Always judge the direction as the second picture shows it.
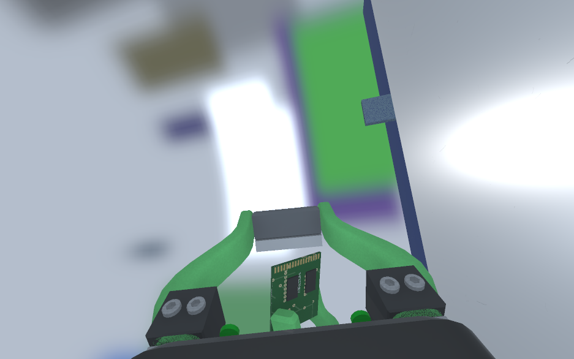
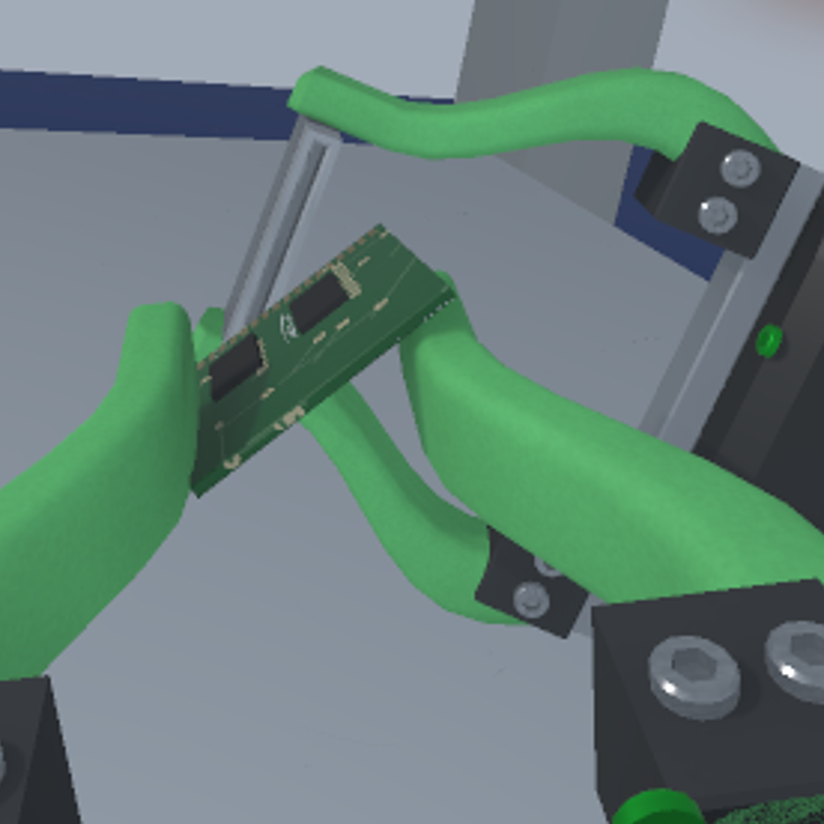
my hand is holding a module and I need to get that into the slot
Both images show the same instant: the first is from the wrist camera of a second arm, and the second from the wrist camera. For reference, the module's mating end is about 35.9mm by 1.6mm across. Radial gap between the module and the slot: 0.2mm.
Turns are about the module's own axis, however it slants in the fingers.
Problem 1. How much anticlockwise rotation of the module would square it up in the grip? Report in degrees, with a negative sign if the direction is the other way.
-31
